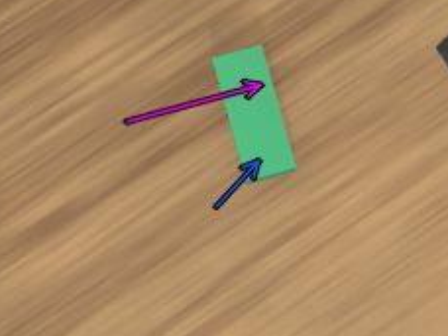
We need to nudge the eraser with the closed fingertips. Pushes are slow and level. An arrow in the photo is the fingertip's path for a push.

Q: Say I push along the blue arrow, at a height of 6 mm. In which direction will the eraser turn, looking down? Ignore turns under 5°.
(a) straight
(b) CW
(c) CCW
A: c
